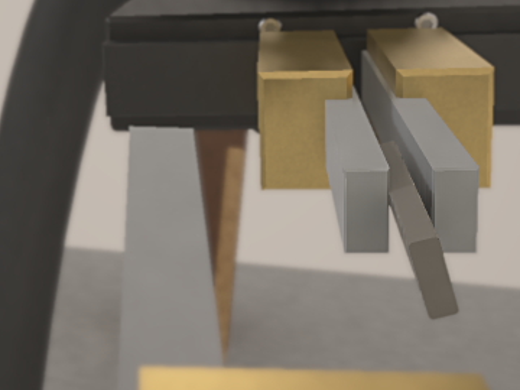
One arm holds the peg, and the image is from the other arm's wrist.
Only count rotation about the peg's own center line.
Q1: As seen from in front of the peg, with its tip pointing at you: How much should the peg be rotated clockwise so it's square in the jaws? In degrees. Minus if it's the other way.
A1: 15
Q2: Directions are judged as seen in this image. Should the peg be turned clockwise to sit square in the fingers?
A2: yes
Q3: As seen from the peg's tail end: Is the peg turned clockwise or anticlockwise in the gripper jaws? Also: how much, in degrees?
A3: 15° clockwise
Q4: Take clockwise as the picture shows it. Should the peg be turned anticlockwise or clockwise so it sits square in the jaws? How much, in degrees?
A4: 15° clockwise
